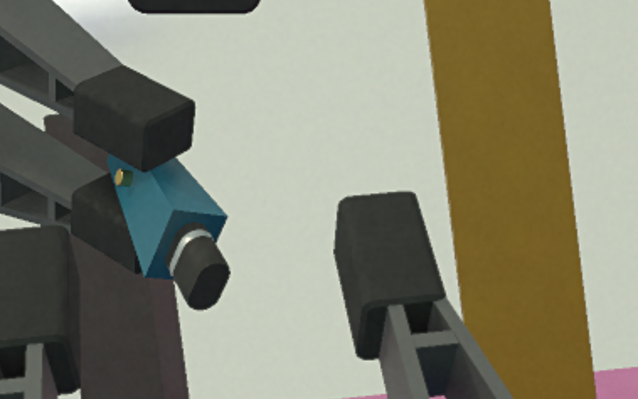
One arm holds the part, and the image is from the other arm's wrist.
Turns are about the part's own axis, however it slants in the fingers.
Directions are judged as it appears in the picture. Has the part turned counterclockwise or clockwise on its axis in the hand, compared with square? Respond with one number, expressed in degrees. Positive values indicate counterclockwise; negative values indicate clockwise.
-17

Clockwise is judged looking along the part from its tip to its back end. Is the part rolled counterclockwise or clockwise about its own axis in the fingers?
clockwise

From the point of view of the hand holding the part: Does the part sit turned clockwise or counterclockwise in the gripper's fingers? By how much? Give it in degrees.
17° counterclockwise

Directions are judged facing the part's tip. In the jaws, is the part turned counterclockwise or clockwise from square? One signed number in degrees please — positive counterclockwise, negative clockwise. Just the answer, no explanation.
-17
